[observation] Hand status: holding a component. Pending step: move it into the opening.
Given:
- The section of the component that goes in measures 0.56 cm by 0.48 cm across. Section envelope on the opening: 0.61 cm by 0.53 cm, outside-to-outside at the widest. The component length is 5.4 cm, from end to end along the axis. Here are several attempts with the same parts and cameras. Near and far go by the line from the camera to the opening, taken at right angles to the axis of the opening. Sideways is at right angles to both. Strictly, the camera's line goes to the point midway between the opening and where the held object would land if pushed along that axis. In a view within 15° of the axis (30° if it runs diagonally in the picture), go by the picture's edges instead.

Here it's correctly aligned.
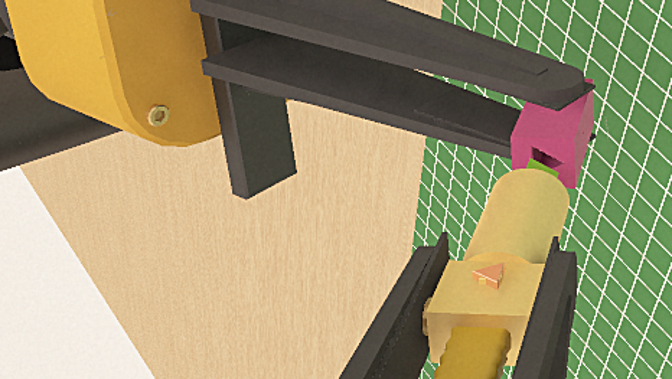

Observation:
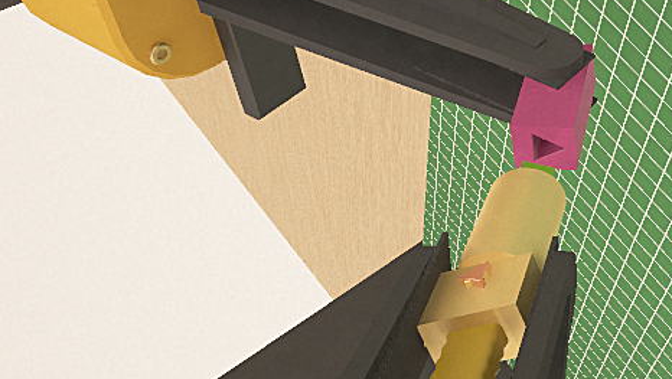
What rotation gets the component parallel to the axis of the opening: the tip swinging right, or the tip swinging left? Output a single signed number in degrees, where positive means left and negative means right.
+3
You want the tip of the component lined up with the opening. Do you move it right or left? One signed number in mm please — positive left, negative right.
-0.1
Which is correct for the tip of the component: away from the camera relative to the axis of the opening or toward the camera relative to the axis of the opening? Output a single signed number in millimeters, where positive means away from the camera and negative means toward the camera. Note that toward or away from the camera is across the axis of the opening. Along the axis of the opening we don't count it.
+1.7
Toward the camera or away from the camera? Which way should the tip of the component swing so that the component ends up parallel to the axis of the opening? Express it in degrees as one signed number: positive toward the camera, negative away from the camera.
+13
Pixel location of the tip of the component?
(537, 171)
